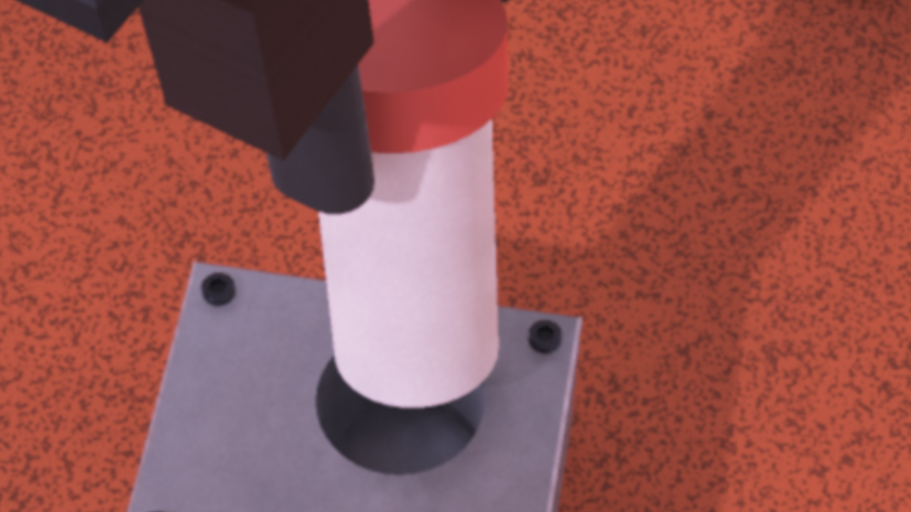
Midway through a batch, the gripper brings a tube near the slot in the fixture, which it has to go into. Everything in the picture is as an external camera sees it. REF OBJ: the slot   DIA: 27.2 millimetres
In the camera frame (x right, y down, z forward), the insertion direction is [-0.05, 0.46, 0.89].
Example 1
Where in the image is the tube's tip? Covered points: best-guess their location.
[417, 353]
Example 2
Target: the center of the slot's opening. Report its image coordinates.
[400, 399]
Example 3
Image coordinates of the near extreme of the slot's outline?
[404, 474]
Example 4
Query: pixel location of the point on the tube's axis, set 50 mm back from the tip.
[399, 97]
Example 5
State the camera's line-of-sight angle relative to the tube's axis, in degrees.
46°
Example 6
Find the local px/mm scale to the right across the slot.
6.2
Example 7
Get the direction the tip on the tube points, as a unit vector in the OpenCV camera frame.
[-0.01, 0.69, 0.72]
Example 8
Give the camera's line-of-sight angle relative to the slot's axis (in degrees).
28°
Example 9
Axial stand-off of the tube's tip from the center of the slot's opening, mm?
7.9 mm
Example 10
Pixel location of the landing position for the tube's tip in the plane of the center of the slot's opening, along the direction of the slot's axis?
[418, 377]
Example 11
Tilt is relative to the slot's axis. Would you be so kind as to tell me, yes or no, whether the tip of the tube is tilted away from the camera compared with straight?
No
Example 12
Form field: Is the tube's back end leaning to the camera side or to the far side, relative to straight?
The back end leans 17° to the far side.
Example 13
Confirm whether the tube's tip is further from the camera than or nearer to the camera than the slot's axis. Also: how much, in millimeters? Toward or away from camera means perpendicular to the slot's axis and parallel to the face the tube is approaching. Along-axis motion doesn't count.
Further, 3.8 mm
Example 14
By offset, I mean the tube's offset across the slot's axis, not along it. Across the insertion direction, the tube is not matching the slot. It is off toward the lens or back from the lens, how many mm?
Back from the lens, 3.8 mm.
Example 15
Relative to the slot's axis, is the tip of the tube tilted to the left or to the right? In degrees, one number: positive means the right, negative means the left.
1
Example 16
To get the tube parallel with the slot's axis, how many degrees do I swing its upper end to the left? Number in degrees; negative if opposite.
-1
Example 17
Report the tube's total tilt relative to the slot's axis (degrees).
17°
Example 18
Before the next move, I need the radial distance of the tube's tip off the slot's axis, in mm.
4.9 mm
